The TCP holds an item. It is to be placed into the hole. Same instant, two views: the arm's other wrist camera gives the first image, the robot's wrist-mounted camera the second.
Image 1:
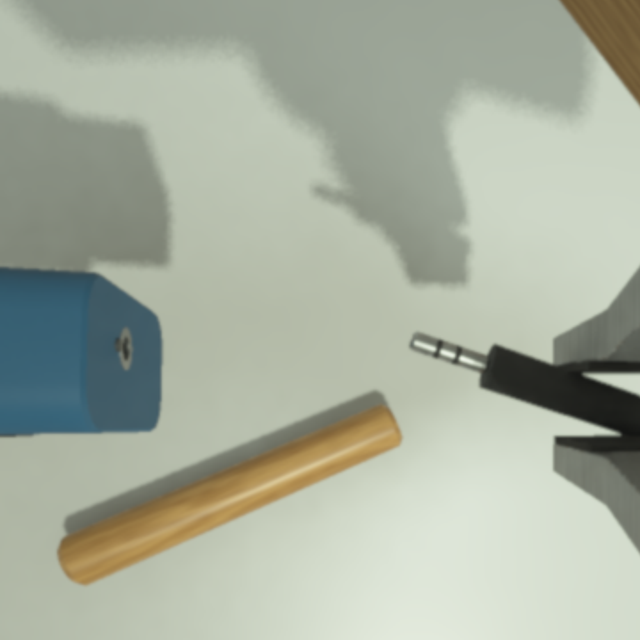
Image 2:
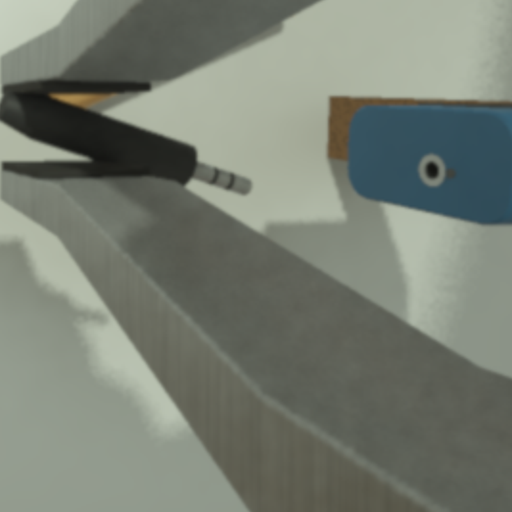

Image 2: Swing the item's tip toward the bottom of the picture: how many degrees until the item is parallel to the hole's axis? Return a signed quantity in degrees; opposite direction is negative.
-17

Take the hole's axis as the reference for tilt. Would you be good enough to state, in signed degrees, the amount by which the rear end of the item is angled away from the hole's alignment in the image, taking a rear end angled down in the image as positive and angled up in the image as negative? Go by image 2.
-17°

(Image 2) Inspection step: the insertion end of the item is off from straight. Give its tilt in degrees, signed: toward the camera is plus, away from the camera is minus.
-4°

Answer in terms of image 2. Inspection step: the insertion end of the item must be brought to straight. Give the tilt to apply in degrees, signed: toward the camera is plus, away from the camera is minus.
4°

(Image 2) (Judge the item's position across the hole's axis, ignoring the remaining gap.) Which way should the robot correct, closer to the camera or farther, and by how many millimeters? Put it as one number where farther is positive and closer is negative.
+0.8 mm
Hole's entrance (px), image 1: [125, 348]
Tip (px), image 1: [411, 339]
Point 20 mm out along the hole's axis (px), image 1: [269, 352]
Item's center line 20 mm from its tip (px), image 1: [518, 376]
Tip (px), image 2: [248, 187]
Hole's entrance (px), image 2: [432, 170]
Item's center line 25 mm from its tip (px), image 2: [132, 148]
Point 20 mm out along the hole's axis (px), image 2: [347, 171]
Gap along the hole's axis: 42.5 mm
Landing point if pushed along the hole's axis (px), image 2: [436, 184]
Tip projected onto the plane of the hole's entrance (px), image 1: [124, 330]

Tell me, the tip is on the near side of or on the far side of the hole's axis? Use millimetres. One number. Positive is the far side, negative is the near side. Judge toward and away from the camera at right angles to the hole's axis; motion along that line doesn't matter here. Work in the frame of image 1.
-0.9

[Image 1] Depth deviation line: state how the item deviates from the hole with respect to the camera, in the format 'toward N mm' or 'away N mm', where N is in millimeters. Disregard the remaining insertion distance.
toward 0.9 mm

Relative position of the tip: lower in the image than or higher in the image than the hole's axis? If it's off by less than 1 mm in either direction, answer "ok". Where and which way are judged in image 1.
Higher

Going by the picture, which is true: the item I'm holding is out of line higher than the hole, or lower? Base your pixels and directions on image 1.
higher
